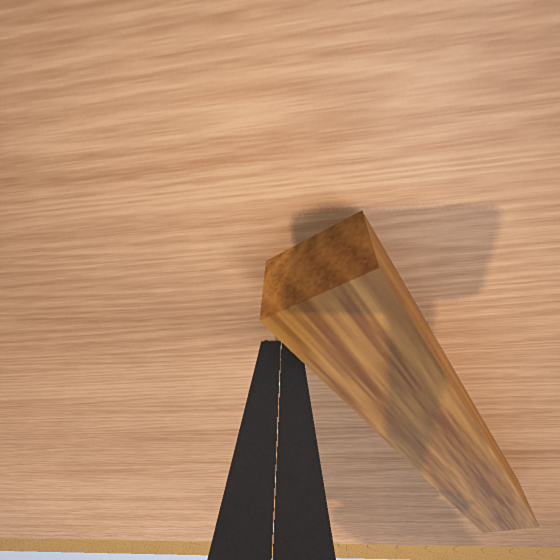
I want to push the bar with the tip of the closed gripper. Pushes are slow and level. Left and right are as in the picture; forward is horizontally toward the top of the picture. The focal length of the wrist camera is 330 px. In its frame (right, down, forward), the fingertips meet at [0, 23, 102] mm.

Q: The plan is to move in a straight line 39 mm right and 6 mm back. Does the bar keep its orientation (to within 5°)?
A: No.
